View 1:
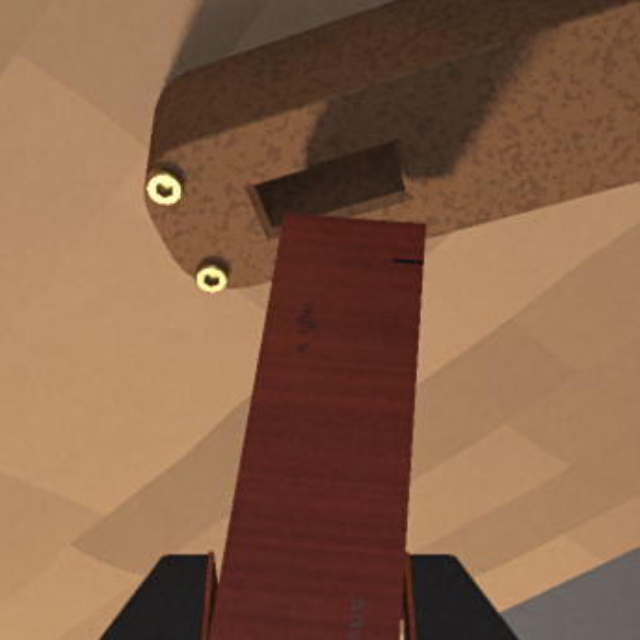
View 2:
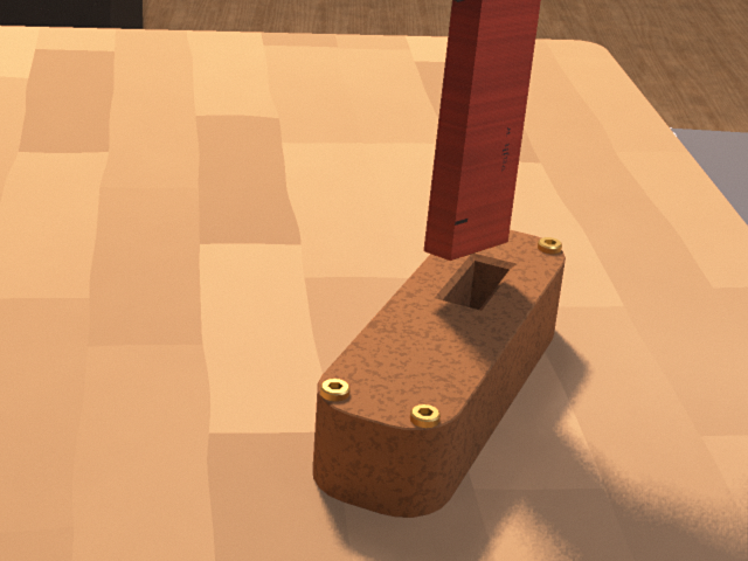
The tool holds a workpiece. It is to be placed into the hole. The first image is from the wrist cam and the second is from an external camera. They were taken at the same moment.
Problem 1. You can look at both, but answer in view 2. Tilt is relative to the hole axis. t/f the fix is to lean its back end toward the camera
true
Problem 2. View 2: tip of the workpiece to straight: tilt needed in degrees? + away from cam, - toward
+8°
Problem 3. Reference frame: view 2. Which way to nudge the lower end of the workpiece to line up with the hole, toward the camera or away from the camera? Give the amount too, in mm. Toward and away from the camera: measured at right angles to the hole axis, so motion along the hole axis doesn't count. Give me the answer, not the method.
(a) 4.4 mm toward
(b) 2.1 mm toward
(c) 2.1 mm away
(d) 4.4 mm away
c
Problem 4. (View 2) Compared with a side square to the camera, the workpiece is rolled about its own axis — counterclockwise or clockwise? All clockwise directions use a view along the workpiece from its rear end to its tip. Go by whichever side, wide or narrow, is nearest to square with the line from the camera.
clockwise
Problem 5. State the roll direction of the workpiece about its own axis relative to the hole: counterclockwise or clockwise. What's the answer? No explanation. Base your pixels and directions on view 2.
clockwise
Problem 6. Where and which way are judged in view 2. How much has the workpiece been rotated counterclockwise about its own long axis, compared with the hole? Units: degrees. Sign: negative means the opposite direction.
-18
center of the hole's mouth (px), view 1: [330, 192]
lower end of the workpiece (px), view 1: [354, 236]
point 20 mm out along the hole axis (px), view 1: [334, 271]
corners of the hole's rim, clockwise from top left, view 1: [253, 189], [394, 147], [406, 194], [272, 233]
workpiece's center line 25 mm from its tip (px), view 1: [340, 352]
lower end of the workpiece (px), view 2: [466, 247]
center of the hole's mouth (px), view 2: [476, 280]
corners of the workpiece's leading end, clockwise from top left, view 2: [423, 252], [481, 234], [507, 243], [450, 261]
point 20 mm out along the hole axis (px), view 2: [485, 205]
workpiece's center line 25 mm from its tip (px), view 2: [479, 144]
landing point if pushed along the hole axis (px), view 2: [462, 283]
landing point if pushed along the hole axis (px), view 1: [351, 200]
